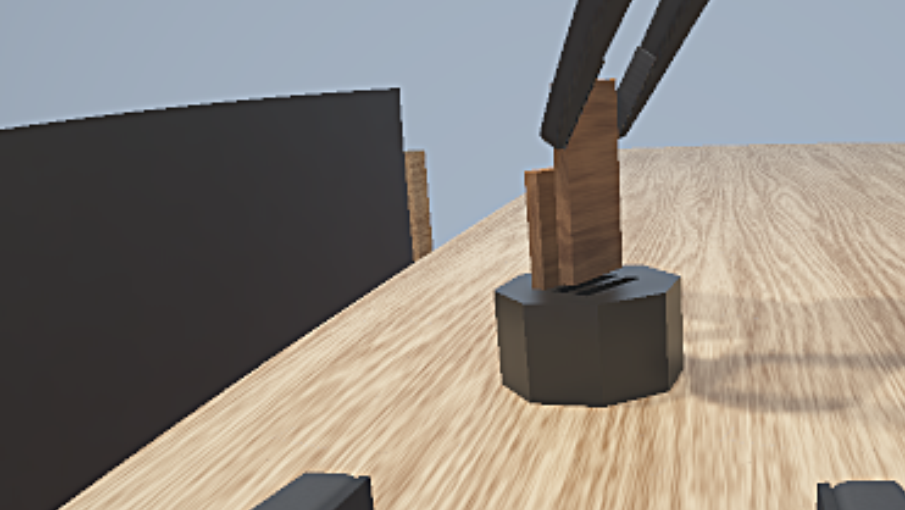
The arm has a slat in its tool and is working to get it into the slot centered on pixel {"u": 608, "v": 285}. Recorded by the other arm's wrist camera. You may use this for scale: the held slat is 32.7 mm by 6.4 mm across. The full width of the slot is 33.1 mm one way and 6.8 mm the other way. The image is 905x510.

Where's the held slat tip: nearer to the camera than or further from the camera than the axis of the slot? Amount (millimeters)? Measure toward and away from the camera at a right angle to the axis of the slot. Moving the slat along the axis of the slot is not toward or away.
Can't tell exactly from this view: somewhere between 9.0 mm nearer and 9.0 mm further. I'd look again from closer, or from another side.
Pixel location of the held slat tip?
(592, 275)
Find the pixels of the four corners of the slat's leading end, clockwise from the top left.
(560, 284), (609, 266), (622, 267), (573, 286)
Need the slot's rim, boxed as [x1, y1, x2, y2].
[572, 276, 641, 295]
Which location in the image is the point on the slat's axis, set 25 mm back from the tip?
(589, 211)
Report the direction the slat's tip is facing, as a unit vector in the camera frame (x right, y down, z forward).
[0.04, 0.95, 0.29]
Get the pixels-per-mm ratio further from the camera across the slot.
0.6
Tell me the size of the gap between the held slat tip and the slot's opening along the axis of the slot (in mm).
2.8
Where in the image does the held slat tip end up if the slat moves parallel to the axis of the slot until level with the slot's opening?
(592, 283)
